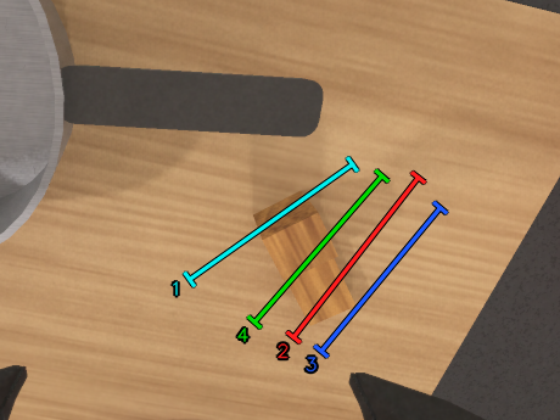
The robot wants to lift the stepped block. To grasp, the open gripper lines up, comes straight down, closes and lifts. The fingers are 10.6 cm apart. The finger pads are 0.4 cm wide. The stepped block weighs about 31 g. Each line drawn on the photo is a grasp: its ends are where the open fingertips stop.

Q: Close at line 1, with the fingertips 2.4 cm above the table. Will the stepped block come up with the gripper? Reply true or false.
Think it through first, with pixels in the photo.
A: Open fingertips: (189, 279) and (352, 164)
Way in: clear.
The fingers overlap it by 1.5 cm from their tips.
Width at the pads: 2.9 cm
Once gripped, the pads press on it about 15° from head-on.
Weight: about 31 g
Center of mass: (301, 251), 2.9 cm horizontally from the middle of where it's gripped
The pads can hold that.
Answer: true
